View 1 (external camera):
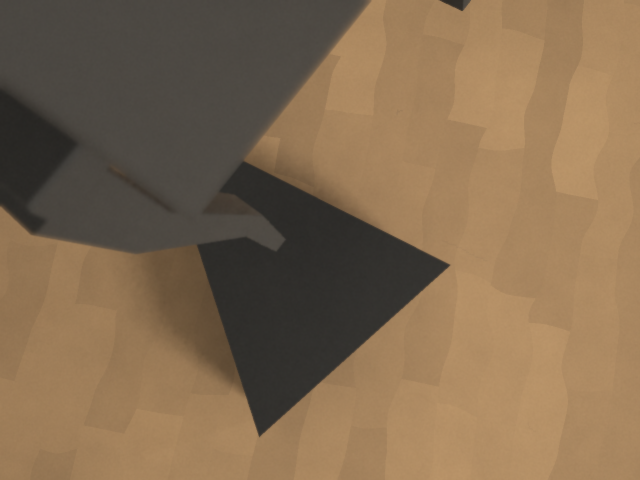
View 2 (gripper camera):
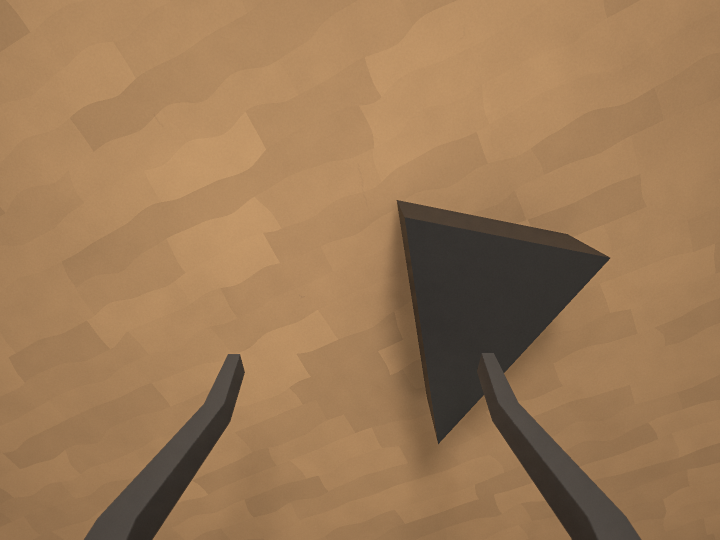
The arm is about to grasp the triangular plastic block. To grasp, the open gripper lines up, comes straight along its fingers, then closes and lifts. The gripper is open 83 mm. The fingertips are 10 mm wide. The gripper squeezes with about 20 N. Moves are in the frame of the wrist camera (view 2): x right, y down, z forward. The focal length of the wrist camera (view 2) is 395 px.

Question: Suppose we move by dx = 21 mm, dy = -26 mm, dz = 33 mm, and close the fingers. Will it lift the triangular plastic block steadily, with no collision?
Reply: No.

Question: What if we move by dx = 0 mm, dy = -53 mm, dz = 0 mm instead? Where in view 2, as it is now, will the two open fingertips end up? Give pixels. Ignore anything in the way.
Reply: (242, 212) and (479, 211)

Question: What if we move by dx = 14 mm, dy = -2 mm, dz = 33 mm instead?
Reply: (297, 340) and (488, 339)

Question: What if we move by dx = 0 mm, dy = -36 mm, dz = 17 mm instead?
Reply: (255, 261) and (466, 260)
